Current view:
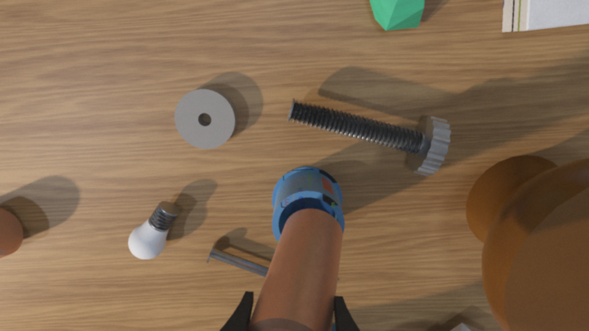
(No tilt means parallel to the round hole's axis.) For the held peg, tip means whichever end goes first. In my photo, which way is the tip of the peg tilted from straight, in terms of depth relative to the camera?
Toward the camera
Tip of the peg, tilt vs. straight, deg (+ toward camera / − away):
8°
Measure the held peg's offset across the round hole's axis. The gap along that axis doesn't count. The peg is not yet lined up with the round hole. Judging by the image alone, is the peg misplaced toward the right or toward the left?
Toward the right
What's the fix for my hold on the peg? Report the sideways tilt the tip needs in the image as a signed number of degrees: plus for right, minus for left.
-10°
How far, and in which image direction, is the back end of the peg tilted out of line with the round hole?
10° to the left
